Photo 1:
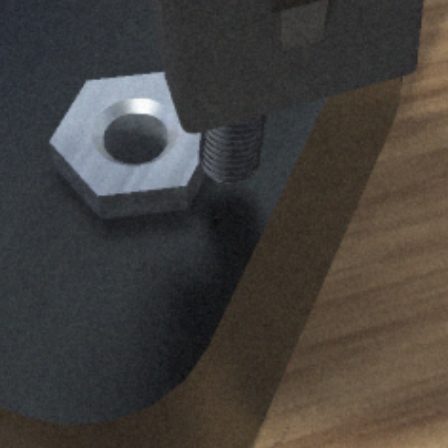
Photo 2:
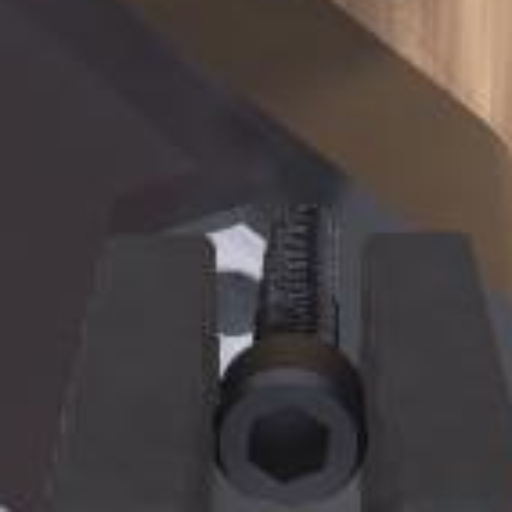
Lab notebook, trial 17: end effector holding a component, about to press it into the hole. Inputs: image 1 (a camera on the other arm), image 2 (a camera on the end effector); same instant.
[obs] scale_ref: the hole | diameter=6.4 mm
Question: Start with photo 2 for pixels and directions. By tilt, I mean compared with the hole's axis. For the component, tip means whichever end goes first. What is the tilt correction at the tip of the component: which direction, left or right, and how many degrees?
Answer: Right, 2.8°
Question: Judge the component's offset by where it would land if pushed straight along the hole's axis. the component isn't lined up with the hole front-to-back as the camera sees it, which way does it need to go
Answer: back, away from the camera
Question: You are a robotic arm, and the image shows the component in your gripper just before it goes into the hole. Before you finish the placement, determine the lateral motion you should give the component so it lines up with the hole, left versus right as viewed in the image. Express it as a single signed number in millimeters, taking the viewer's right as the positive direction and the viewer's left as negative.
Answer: -4.4 mm
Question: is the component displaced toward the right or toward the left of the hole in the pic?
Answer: toward the right
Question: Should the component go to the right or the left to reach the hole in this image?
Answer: The left
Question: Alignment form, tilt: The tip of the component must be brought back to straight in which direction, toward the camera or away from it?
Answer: The tip must be brought back 5.4° toward the camera.
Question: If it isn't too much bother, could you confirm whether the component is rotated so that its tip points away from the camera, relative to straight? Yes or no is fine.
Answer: Yes
